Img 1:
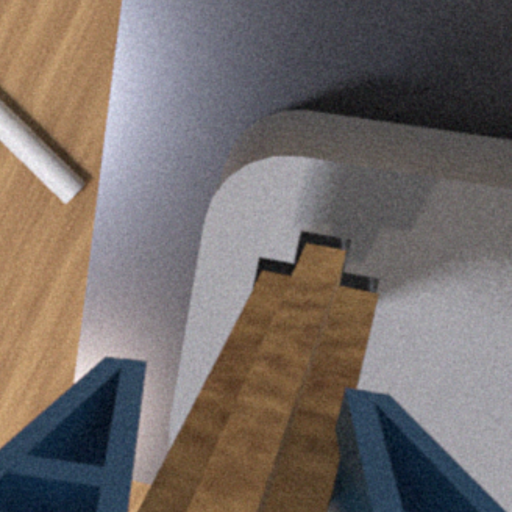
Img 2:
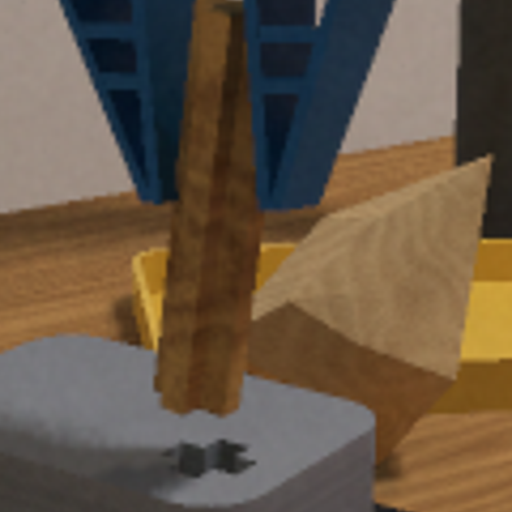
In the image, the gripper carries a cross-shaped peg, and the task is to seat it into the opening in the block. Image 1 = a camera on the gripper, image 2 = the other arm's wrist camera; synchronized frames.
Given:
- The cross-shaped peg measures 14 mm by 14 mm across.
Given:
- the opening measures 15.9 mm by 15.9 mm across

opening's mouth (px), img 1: x=313, y=289
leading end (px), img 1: x=316, y=297
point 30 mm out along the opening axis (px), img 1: x=309, y=390
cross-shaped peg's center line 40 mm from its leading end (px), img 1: x=251, y=472
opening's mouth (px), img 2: x=208, y=458
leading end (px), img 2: x=195, y=402
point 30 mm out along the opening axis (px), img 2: x=205, y=288
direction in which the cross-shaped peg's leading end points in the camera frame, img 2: [-0.17, 0.86, 0.48]
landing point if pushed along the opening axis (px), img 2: x=197, y=465
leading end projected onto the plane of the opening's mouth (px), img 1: x=317, y=266

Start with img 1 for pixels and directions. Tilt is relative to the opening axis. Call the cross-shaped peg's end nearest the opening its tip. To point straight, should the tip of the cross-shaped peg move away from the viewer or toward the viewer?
away

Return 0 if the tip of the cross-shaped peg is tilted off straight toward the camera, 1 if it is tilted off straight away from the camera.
0

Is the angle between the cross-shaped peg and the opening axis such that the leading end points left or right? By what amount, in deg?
right, 7 deg

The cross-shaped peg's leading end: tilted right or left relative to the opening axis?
right

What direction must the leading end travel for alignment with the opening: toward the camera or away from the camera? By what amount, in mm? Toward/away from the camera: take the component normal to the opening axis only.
away, 3.4 mm

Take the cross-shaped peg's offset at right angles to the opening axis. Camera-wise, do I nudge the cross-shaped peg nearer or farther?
farther

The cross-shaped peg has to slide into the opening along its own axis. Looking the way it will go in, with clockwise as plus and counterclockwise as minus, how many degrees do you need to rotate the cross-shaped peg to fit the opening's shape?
+2°

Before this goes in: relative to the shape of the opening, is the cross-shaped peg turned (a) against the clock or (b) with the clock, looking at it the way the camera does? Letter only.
a

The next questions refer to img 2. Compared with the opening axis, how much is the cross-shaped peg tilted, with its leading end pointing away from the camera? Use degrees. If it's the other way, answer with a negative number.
1
